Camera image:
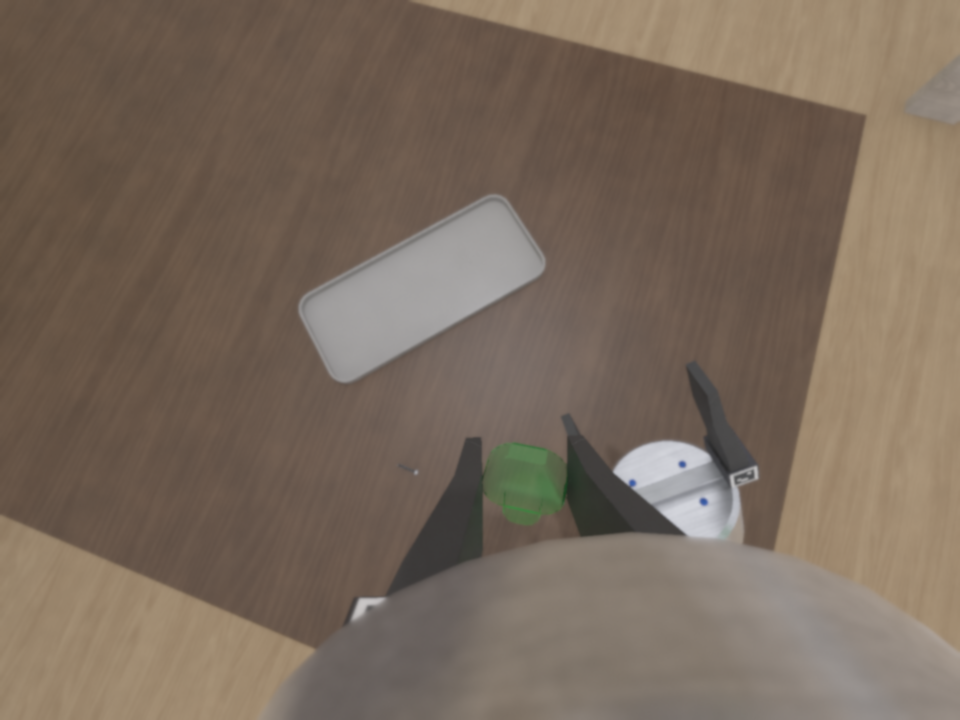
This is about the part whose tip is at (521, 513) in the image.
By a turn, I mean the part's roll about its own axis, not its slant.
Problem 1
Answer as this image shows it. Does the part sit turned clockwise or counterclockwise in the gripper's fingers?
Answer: clockwise

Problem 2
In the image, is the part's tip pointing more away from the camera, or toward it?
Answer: away
